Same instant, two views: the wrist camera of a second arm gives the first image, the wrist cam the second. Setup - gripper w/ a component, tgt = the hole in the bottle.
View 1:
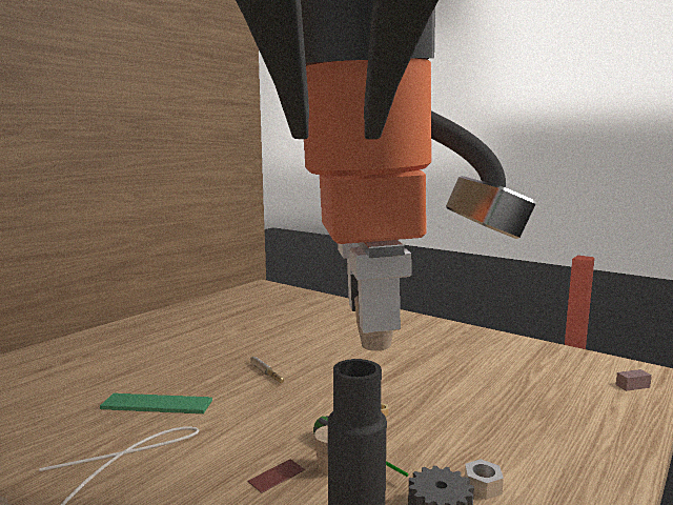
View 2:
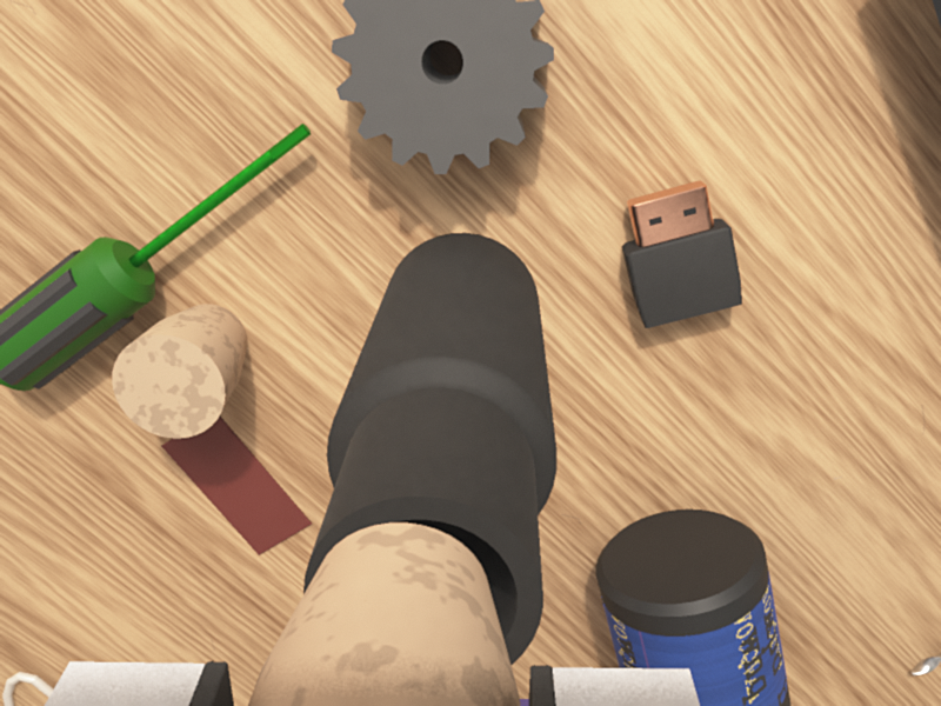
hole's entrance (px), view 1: (357, 368)
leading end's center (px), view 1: (376, 344)
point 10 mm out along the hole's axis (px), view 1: (357, 353)
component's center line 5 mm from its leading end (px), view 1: (376, 337)
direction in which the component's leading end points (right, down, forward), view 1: [0.05, 0.97, 0.24]
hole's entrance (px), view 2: (423, 600)
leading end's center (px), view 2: (402, 594)
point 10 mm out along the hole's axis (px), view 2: (415, 654)
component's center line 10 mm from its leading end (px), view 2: (393, 664)
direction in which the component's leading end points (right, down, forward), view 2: [0.01, -0.42, 0.91]
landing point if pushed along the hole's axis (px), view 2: (415, 517)
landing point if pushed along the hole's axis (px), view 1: (376, 366)
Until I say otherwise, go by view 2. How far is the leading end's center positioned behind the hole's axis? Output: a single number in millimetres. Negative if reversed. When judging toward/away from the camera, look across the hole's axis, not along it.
-12.2
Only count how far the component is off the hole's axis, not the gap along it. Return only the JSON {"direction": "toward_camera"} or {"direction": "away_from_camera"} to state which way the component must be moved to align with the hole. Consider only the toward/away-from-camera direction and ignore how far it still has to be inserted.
{"direction": "away_from_camera"}
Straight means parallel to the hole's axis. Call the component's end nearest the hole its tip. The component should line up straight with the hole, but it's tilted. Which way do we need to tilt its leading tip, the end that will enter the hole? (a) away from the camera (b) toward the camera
a
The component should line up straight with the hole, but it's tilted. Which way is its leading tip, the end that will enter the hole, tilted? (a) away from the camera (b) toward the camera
b
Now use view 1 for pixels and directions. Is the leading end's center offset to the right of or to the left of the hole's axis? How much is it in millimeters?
right, 12.1 mm
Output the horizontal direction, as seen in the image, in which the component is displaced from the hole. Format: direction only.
right
